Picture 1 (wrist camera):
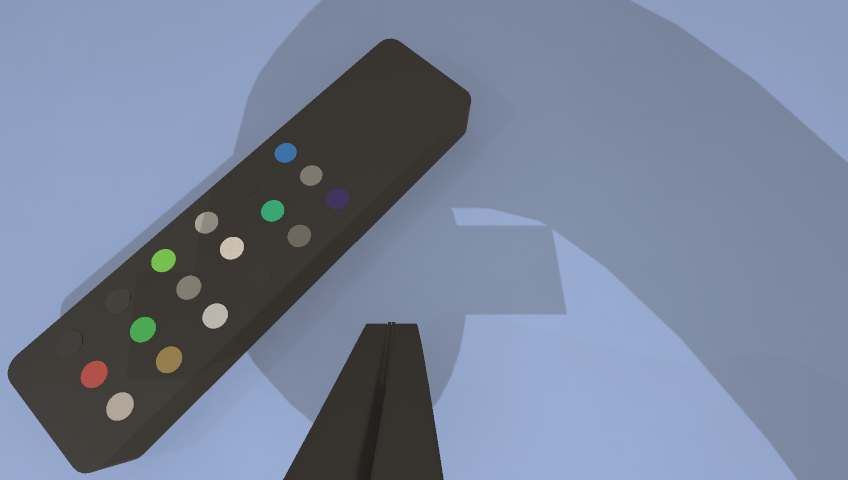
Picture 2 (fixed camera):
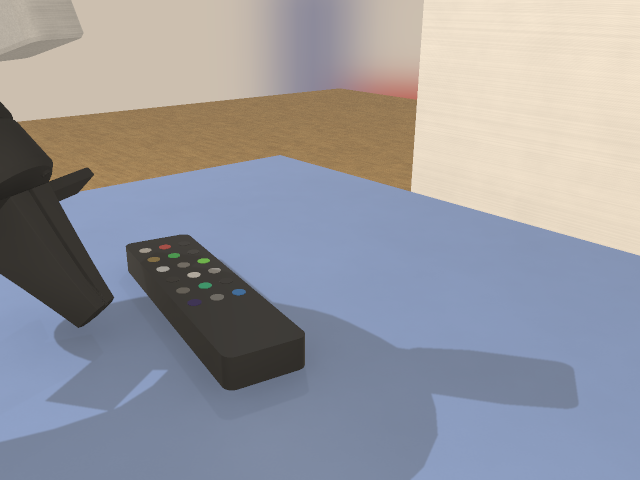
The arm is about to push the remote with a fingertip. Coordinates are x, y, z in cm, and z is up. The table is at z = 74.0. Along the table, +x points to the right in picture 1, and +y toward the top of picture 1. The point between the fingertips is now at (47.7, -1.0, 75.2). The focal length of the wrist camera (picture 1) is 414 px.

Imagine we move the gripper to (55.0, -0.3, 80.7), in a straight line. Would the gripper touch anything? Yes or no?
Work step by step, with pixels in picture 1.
Path of the gripper's tip: (392, 346) to (821, 280)
Height above the table: 1.2 cm to 6.7 cm
Nothing is in the way.
Answer: No
